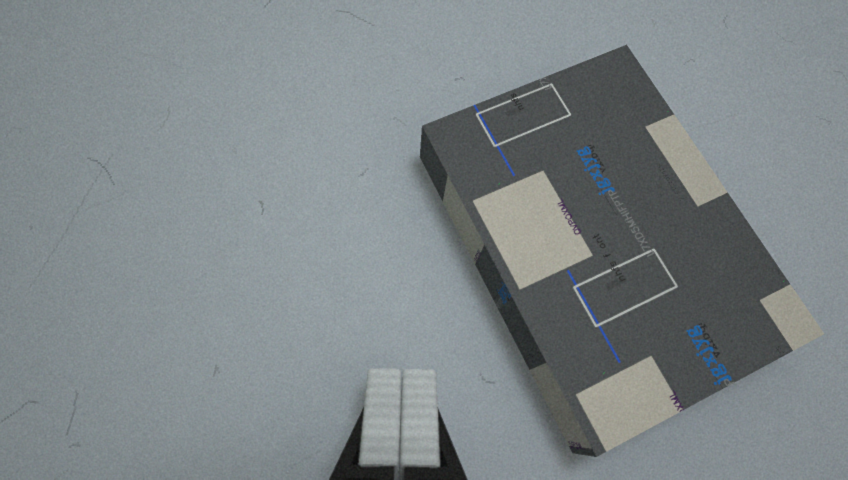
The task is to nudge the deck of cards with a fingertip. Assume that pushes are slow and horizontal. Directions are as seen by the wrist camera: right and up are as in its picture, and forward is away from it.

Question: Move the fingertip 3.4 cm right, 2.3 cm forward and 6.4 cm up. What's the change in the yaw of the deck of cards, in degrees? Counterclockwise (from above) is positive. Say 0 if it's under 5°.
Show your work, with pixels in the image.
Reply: The push goes from [401, 395] to [521, 156].
In the image, it goes mostly up.
The center of mass is at [601, 236].
The push's line passes left of the center of mass.
Pushing up, left of the center of mass, turns it clockwise.
Answer: -18
